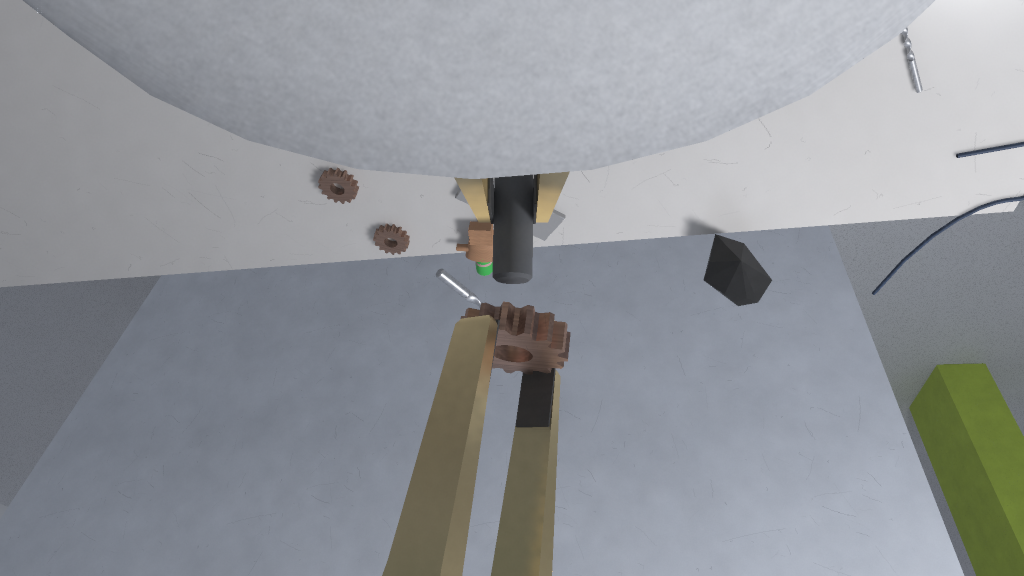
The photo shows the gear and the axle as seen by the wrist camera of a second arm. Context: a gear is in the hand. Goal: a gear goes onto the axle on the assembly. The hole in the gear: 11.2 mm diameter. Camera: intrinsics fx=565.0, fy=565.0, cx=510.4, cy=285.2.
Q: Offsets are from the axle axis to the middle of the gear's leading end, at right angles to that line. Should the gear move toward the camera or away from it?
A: toward
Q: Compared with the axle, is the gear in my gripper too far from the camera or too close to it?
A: It's too far from the camera.
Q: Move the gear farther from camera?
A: No
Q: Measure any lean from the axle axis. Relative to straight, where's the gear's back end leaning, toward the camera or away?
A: It's leaning toward the camera.
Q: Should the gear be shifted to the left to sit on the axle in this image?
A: Yes
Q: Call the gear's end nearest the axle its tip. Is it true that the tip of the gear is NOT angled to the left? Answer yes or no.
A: yes
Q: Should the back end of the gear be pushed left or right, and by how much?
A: Right, 7.2°
